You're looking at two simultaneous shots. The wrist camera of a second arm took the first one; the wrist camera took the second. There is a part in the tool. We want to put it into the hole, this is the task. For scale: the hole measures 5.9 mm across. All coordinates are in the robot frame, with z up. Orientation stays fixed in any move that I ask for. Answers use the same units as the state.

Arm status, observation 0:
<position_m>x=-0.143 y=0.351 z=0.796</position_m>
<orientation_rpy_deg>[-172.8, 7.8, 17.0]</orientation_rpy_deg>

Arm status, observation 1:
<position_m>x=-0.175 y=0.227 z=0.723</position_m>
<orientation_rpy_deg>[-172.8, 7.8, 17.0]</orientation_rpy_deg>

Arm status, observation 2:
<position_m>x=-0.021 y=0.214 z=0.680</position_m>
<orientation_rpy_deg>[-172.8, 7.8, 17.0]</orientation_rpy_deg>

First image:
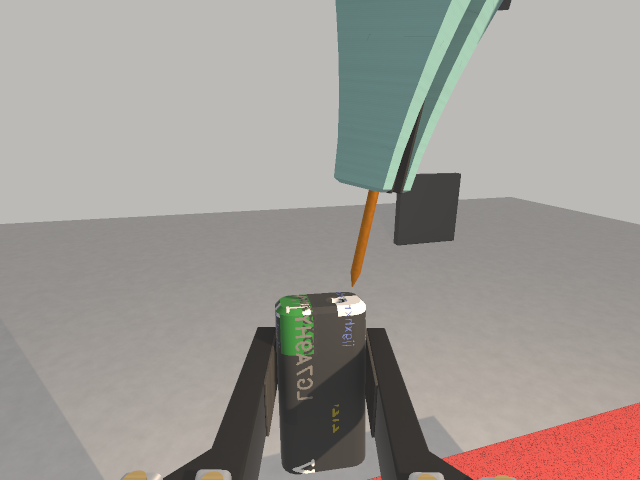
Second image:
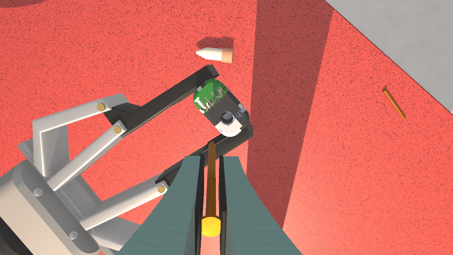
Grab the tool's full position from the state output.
x=-0.021 y=0.214 z=0.680
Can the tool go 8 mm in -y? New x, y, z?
x=-0.021 y=0.206 z=0.680
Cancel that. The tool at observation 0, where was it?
x=-0.143 y=0.351 z=0.796
